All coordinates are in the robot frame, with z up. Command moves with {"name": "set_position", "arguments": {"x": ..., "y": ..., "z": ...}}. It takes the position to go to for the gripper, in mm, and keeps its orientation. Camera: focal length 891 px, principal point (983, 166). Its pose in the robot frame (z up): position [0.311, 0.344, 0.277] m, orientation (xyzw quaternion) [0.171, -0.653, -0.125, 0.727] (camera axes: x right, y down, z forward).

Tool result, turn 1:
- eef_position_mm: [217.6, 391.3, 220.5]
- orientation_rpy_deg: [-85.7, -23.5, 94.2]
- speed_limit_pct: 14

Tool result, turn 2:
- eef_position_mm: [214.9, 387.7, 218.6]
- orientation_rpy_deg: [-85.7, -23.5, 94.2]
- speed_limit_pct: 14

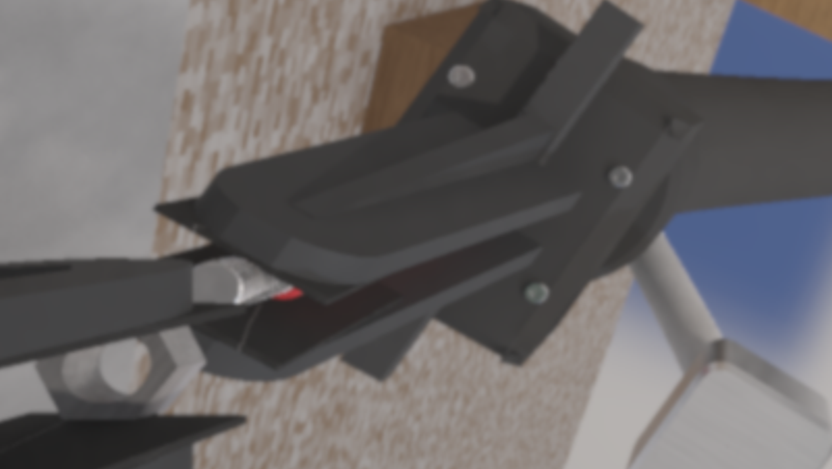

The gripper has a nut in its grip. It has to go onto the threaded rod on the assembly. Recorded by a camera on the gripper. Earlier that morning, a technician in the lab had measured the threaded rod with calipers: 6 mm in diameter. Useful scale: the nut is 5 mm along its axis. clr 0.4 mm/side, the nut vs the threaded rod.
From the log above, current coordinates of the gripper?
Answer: [214.9, 387.7, 218.6]
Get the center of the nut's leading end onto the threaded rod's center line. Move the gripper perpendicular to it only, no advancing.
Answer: {"name": "set_position", "arguments": {"x": 215.3, "y": 382.9, "z": 216.5}}
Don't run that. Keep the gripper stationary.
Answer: {"name": "set_position", "arguments": {"x": 214.9, "y": 387.7, "z": 218.6}}
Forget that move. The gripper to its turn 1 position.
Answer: {"name": "set_position", "arguments": {"x": 217.6, "y": 391.3, "z": 220.5}}
